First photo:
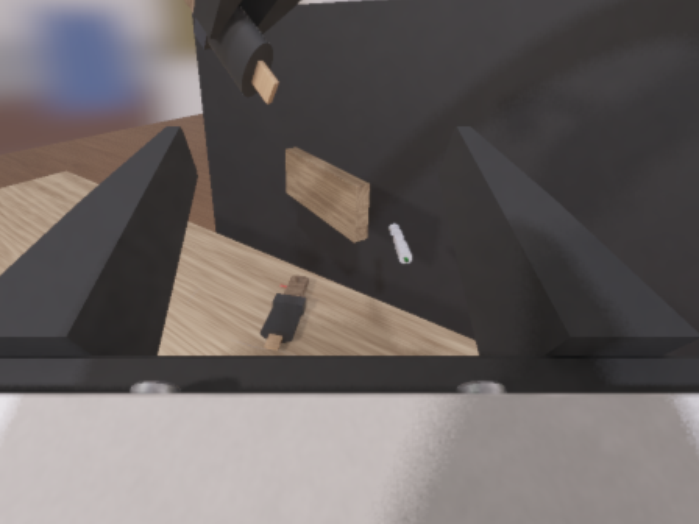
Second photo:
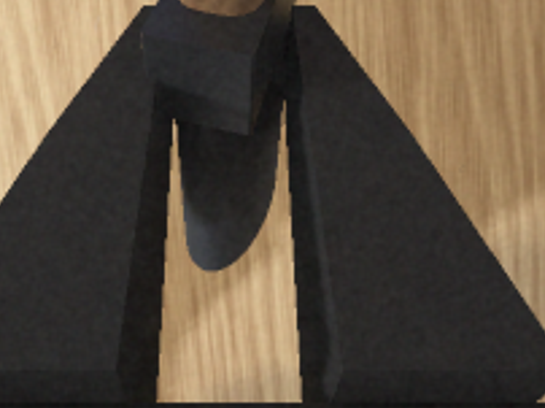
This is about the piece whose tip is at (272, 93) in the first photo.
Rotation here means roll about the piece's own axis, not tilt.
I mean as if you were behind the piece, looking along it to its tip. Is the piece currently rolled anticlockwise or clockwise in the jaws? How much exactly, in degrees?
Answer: clockwise, 16 degrees

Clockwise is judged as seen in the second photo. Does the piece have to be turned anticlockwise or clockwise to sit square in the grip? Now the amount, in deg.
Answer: anticlockwise, 16 degrees

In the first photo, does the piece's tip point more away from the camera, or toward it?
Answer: toward

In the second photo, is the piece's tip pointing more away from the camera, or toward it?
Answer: away

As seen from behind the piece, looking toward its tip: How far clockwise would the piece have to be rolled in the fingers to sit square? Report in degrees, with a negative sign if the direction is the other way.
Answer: -16
